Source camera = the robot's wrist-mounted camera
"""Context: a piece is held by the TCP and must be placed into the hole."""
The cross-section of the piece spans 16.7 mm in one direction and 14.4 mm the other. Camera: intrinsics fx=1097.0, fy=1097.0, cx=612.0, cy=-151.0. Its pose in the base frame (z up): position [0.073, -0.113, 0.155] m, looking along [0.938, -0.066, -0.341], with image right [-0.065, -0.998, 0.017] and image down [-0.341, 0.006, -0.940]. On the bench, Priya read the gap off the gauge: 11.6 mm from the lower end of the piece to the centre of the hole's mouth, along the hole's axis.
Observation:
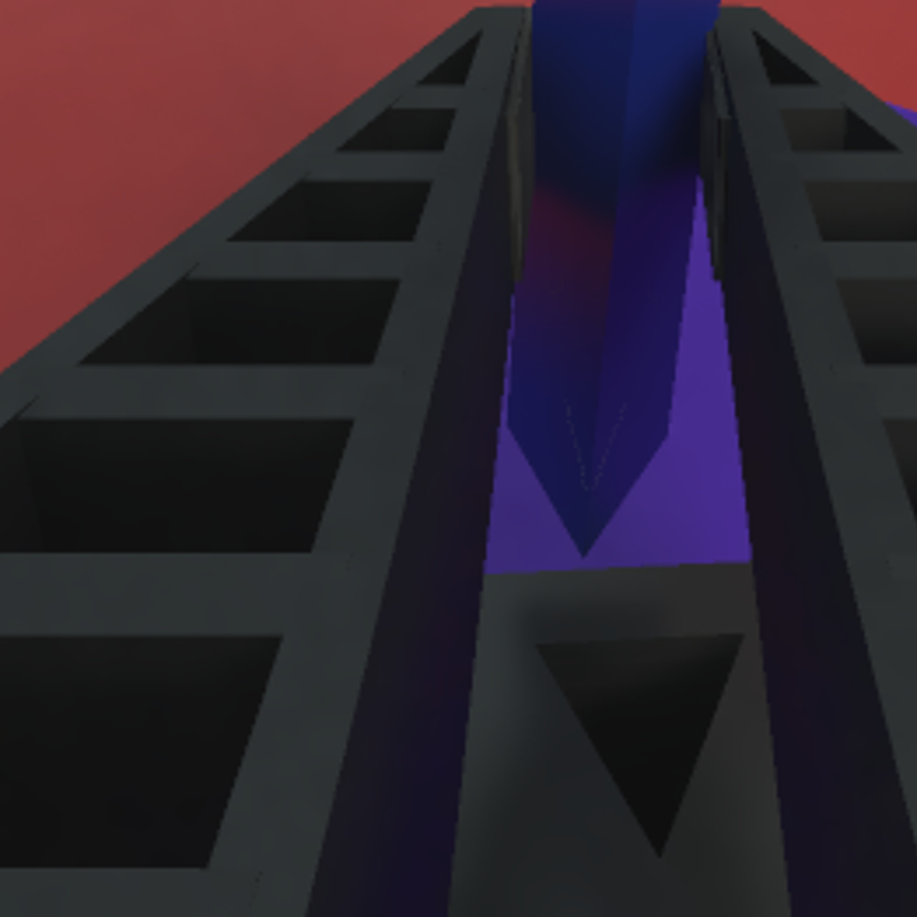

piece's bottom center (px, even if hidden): (585, 476)
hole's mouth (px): (646, 704)
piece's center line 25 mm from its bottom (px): (604, 266)
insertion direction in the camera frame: [-0.02, 0.94, 0.34]
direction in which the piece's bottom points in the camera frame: [-0.08, 0.95, 0.31]
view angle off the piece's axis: 42.4 deg
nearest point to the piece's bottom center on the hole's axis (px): (649, 614)
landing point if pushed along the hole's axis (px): (584, 561)

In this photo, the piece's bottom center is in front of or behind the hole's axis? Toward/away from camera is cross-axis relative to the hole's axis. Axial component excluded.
behind

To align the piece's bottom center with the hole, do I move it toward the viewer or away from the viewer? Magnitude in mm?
13 mm toward

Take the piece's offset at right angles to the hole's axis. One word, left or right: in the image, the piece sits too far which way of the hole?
left

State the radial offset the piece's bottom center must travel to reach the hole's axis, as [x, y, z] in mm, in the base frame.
[-14.0, -5.1, 0.0]

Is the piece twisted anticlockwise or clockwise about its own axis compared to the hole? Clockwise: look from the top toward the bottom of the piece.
clockwise

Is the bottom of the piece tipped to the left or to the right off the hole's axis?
left

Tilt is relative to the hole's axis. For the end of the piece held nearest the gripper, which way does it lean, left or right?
right

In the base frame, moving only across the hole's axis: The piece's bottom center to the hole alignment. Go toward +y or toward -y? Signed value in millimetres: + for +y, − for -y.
-5

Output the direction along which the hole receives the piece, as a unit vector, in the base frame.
[0.00, 0.00, -1.00]

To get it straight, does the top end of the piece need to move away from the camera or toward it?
Toward

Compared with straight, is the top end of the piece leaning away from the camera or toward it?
Away
